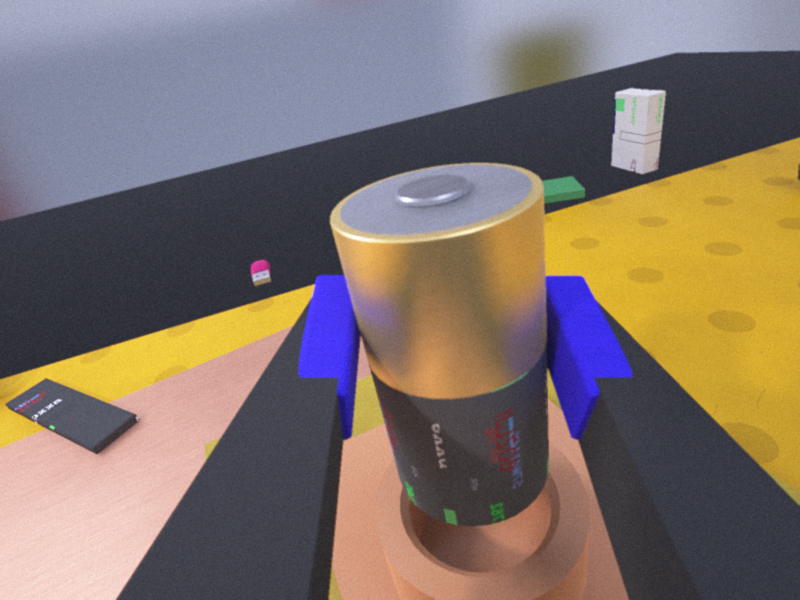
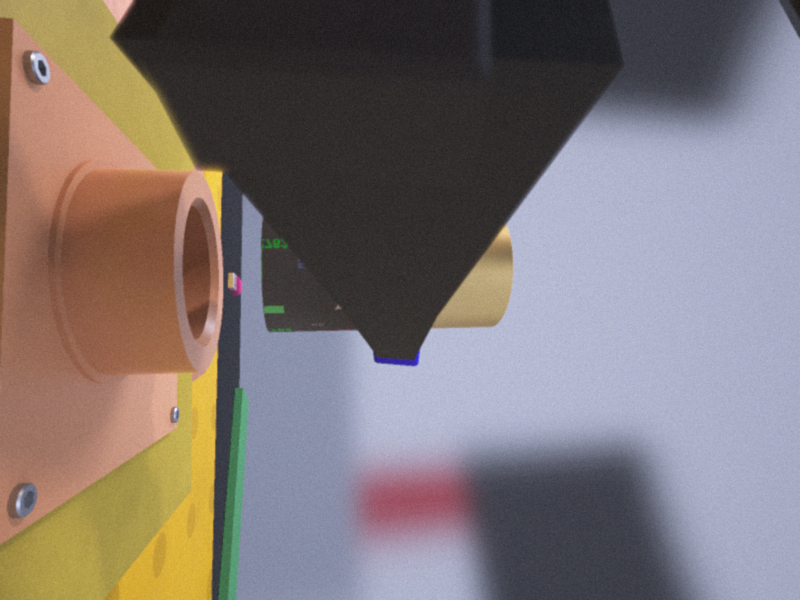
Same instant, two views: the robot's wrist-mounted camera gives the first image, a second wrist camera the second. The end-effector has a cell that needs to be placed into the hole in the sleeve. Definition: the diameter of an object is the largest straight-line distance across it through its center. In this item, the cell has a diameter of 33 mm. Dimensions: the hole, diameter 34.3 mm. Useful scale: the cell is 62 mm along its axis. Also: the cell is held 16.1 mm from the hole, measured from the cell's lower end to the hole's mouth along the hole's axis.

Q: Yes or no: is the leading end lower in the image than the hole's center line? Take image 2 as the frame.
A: no

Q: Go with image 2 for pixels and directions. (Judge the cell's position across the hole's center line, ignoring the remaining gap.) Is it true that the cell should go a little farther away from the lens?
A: Yes

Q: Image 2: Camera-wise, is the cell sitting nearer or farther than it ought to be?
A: nearer

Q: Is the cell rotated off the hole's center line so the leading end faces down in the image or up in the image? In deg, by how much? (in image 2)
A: 0.0 degrees
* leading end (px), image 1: (471, 458)
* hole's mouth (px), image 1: (477, 496)
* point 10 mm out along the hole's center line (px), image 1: (473, 469)
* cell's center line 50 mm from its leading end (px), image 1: (441, 257)
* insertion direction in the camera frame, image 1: [0.18, 0.85, 0.50]
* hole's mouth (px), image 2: (203, 273)
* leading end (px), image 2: (267, 268)
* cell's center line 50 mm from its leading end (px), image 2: (452, 268)
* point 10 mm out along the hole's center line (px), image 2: (243, 273)
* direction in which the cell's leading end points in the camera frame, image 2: [-0.98, 0.01, -0.17]
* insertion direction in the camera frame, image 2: [-0.98, 0.01, -0.17]
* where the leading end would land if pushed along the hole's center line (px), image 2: (202, 268)
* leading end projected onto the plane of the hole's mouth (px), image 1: (477, 503)

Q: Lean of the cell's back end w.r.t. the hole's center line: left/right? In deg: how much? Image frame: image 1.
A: 0.0 degrees

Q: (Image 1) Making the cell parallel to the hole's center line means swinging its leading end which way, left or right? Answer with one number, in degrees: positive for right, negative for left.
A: 0.0
